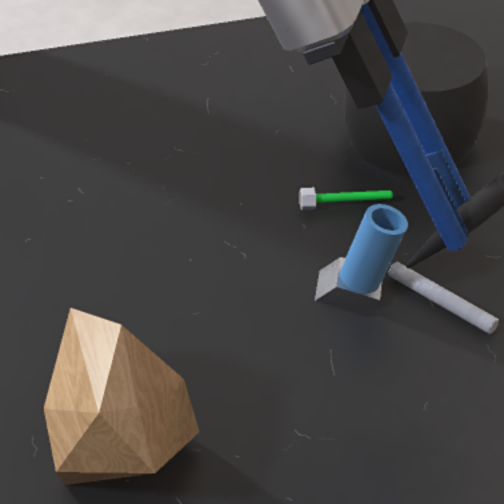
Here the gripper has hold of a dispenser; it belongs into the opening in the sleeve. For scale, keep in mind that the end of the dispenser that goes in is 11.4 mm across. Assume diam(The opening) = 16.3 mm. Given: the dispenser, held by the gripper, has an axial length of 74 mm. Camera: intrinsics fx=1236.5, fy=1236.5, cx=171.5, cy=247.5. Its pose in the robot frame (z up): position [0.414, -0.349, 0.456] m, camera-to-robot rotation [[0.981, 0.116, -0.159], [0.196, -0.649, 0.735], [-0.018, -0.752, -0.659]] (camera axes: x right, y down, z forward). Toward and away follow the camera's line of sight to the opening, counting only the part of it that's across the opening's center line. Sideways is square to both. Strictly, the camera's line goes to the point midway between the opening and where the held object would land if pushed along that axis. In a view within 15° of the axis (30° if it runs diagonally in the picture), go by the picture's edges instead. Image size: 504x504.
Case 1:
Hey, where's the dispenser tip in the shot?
(407, 266)
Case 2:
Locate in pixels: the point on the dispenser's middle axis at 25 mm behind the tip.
(440, 240)
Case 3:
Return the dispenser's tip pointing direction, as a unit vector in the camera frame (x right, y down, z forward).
[-0.47, 0.50, 0.73]
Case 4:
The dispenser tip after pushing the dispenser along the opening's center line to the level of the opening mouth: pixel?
(401, 278)
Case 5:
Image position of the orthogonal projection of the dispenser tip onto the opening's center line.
(392, 206)
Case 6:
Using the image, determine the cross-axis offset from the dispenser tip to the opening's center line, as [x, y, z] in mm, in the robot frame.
[-10.1, 40.9, 2.4]
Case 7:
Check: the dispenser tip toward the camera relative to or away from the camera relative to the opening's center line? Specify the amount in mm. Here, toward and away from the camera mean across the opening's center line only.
37.7 mm toward
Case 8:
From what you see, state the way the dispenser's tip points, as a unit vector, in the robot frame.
[-0.52, 0.12, -0.85]
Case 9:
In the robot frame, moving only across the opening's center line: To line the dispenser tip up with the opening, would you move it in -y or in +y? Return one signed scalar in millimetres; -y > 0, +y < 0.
-40.9
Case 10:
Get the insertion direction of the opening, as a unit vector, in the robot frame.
[-0.23, 0.00, -0.97]
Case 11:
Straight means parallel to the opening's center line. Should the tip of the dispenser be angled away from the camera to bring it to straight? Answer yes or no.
no
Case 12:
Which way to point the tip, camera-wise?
Toward the camera.
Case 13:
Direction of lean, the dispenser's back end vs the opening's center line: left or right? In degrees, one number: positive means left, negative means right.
-19
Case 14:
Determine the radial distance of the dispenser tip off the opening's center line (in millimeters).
42.2
